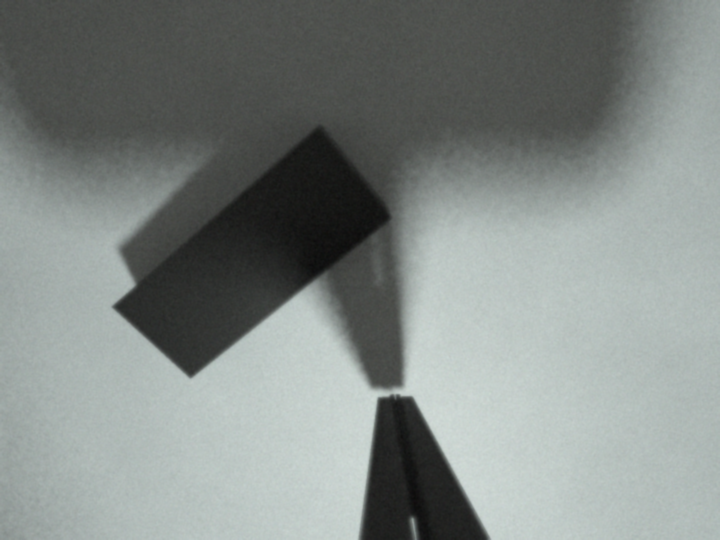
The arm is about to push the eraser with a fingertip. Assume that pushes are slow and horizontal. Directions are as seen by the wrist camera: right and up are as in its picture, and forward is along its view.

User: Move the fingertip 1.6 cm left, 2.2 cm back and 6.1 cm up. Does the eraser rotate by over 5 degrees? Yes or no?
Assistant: Yes

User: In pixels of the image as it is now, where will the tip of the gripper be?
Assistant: [318, 120]
